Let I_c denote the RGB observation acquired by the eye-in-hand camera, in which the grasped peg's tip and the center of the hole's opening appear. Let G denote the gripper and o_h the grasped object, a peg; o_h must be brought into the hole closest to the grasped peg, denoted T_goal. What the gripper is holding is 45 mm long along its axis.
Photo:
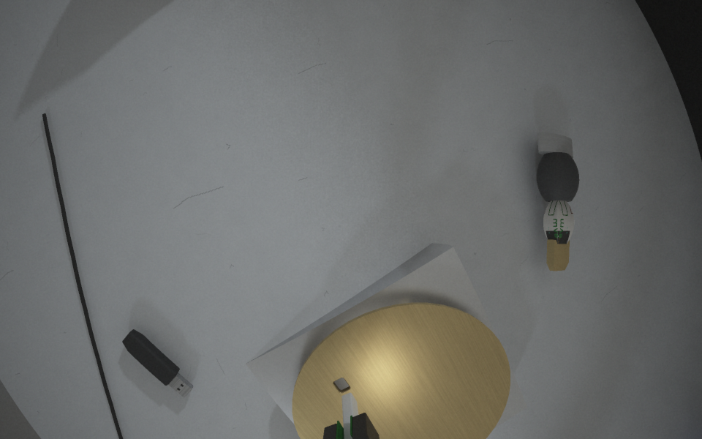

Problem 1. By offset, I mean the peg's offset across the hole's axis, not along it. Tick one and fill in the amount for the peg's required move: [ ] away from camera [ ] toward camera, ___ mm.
Toward camera, 2.0 mm

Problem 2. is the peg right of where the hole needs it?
yes

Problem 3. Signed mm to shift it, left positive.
3.4 mm
